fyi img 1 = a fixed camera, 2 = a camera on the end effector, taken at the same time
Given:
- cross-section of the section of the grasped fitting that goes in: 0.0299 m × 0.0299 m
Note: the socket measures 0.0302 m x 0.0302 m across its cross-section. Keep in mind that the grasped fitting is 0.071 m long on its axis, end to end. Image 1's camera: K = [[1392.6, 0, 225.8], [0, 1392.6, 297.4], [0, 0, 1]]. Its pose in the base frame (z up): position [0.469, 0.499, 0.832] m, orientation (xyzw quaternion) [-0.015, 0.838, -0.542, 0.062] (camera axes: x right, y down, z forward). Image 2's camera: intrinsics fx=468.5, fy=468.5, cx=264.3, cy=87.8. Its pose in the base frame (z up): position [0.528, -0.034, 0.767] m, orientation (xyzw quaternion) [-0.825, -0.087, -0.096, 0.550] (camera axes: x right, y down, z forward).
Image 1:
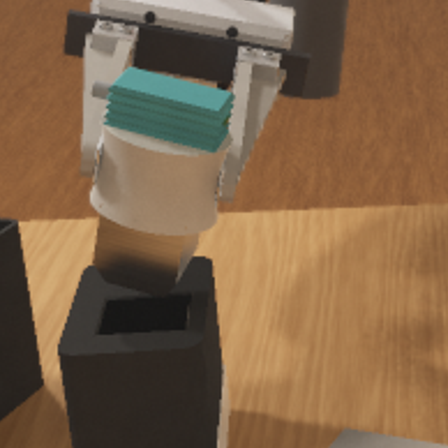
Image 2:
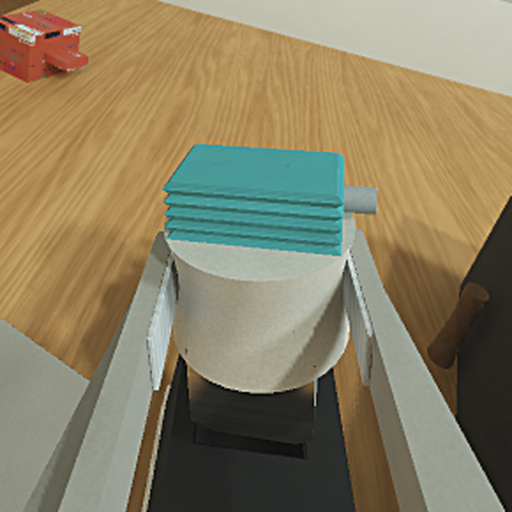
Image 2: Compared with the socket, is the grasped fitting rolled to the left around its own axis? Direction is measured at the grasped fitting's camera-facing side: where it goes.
yes
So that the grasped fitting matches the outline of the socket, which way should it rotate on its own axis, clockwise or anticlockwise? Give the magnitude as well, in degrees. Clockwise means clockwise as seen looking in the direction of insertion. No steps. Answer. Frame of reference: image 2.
10.8° anticlockwise
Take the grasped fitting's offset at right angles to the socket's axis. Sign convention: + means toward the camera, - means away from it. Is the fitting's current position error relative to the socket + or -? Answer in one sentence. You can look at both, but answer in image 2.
The error is +.
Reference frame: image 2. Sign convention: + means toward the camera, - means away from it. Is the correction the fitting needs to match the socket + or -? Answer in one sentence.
The correction is -.
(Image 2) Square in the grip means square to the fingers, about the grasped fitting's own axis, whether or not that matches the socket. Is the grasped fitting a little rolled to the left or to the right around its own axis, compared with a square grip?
left
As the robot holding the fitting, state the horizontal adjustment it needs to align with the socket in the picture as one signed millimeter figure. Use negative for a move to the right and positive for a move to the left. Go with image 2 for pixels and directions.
+3.2 mm
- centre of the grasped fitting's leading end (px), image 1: (142, 276)
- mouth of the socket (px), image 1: (144, 312)
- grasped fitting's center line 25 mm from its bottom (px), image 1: (152, 214)
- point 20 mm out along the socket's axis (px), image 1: (138, 260)
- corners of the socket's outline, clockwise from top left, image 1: (107, 298), (190, 292), (184, 328), (96, 334)
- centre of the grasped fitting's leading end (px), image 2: (261, 398)
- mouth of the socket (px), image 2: (251, 393)
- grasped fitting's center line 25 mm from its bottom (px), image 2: (260, 327)
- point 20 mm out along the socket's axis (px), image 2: (268, 347)
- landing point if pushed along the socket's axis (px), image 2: (252, 422)
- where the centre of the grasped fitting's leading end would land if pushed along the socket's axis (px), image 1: (145, 303)
